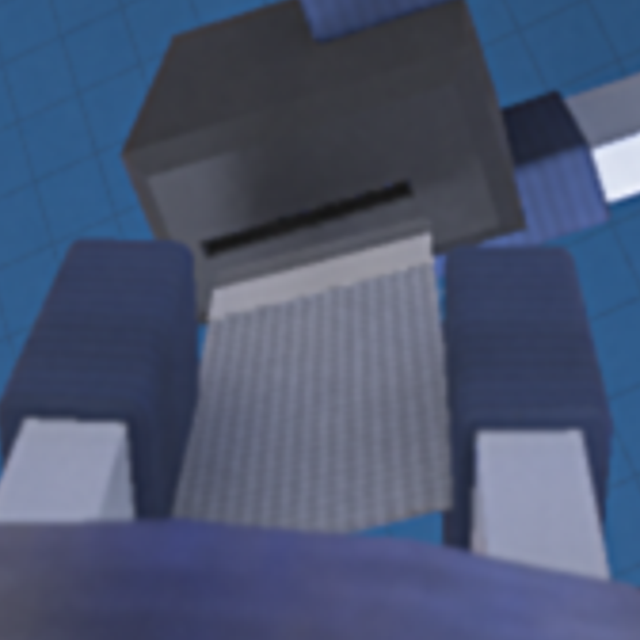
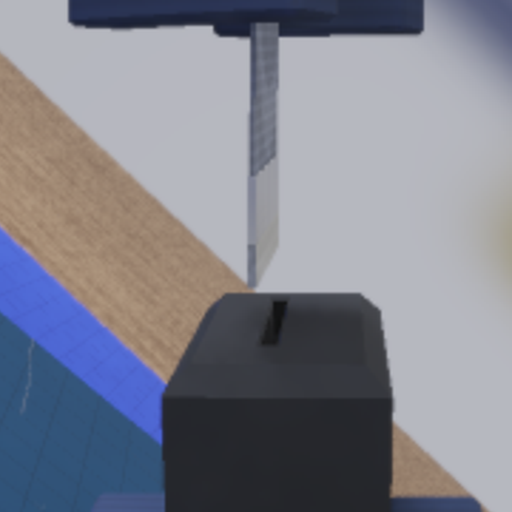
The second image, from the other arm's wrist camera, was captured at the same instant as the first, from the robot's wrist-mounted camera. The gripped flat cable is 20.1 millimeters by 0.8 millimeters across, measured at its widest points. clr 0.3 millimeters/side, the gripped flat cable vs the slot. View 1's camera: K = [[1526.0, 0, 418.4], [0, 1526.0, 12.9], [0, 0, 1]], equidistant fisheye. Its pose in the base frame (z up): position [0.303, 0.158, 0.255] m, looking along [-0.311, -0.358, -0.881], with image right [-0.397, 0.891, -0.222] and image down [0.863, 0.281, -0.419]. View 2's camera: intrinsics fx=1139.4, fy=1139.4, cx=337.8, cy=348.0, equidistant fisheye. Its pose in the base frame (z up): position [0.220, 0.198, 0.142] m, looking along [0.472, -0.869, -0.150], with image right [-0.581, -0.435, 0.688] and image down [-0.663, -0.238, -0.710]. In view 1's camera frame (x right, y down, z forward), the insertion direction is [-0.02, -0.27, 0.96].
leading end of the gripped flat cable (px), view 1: [322, 248]
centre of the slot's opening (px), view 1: [306, 220]
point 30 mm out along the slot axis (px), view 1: [289, 374]
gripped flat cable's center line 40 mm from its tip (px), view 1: [313, 480]
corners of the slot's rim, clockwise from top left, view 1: [202, 243], [407, 182], [412, 196], [207, 257]
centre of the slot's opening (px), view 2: [274, 319]
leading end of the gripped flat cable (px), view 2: [264, 266]
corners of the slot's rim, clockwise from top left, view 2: [273, 298], [287, 298], [276, 344], [260, 344]
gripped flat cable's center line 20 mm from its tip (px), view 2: [265, 60]
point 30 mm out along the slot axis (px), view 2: [273, 16]
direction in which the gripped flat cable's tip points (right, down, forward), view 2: [-0.02, 0.96, 0.27]
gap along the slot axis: 5.7 mm
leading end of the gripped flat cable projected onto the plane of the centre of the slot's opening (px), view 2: [264, 322]
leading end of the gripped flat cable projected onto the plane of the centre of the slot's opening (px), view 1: [324, 224]

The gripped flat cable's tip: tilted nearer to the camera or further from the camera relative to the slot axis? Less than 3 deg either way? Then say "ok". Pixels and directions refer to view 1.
ok

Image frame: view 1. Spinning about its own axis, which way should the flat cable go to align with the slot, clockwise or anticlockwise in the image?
It should go anticlockwise.

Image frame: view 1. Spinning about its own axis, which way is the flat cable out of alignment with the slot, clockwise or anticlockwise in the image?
It's out clockwise.

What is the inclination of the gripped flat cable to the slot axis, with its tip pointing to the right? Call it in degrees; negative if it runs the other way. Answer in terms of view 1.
-1

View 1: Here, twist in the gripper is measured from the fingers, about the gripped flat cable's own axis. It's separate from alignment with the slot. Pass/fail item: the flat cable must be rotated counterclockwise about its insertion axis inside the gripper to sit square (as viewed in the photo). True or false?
False

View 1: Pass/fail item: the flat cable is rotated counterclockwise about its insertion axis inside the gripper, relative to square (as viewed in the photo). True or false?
True

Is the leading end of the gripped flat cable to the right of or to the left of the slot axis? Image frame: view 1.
right

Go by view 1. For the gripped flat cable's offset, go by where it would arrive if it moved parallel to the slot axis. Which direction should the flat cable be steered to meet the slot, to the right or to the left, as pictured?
It should be steered to the left.

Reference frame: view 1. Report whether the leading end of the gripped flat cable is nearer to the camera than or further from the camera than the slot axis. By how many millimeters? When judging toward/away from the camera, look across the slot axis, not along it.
further, 0.2 mm

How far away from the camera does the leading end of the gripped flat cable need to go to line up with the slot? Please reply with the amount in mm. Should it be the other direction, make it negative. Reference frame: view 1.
-0.2
